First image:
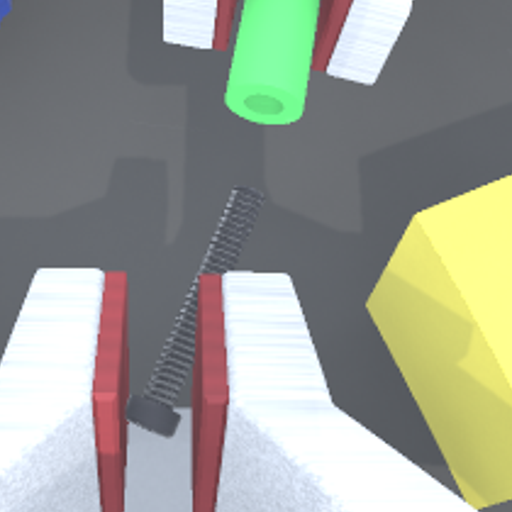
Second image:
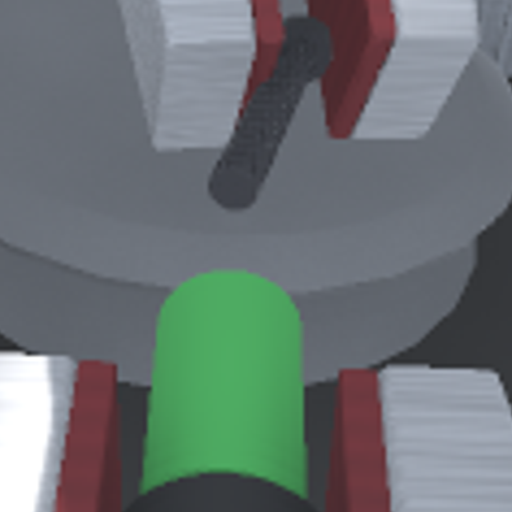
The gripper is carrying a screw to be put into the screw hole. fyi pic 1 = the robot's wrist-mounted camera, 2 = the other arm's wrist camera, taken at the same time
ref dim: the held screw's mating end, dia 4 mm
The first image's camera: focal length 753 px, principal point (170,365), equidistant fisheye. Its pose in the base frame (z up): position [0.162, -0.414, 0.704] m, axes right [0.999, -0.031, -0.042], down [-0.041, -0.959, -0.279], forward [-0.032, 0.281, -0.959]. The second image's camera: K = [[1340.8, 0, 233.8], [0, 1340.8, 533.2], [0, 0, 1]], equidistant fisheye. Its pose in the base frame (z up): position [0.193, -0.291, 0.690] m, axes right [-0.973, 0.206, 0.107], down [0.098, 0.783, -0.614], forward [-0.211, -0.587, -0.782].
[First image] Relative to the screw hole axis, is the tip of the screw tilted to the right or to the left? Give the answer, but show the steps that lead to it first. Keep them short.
Tip at (249,193)
20 mm back along its center line: (181,348)
If it were straight, that would be at (218,359)
The difference has a component of 38.0 px to the left
At about 9.09 px/mm, that's 38.0 / 9.09 = 4.2 mm
Its back end leans asin(4.2 / 20) = 12° that way, so its tip points to the right
=> right

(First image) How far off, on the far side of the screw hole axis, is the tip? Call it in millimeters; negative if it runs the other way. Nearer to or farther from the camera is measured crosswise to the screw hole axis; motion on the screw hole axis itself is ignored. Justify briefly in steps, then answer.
The first image: tip at (249,193), screw hole at (263,104)
The second image: tip at (232,190), screw hole at (229,329)
Let g be the gap along the axis, d the offset away from the first image's camera, and s the offset to the right in the first image
s ≈ 0.2 mm
In the first image it looks 10.5 mm out along the axis: 0.87 g + 0.5 d = 10.5
In the second image it looks 10.8 mm out along the axis: 0.6 g - 0.8 d + 0.03 s = 10.8
Solving: g = 13.9 mm, d = -3.1 mm
=> -3.1

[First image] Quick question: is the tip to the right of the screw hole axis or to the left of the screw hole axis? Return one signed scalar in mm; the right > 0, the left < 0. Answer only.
0.2
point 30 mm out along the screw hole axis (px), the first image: (221,331)
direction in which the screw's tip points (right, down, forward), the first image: [0.40, -0.91, 0.14]
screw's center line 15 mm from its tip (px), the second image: (271,107)
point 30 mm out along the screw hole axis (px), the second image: (235,127)
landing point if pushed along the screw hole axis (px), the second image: (228,293)
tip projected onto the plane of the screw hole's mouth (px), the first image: (268,93)
